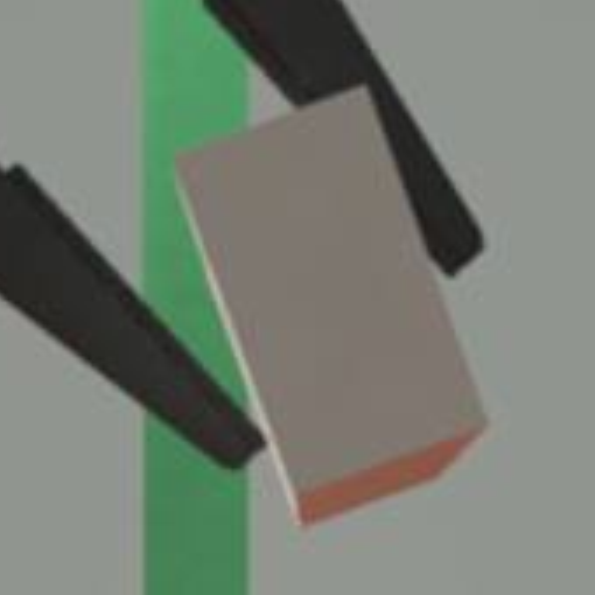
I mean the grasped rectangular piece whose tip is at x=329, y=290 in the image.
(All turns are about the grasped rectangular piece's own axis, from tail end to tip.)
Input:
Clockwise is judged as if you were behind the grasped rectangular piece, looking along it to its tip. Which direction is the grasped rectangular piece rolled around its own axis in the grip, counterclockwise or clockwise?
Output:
Counterclockwise
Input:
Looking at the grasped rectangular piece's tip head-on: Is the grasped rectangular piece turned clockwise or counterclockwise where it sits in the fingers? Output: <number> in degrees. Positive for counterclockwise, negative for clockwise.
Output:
-21.9
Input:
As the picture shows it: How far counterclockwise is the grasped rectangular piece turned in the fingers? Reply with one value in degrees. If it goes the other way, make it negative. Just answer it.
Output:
-21.9
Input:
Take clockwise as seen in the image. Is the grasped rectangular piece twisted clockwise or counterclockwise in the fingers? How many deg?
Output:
Clockwise, 21.9°
